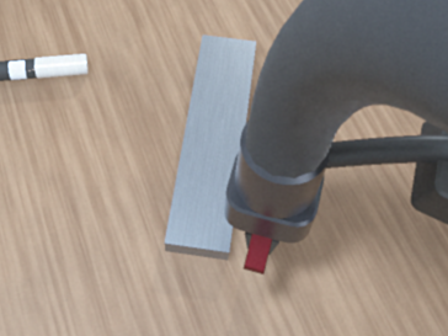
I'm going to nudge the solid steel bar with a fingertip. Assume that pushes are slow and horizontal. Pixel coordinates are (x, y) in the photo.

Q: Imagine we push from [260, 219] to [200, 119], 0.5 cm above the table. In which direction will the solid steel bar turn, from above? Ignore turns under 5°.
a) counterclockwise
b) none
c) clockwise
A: c
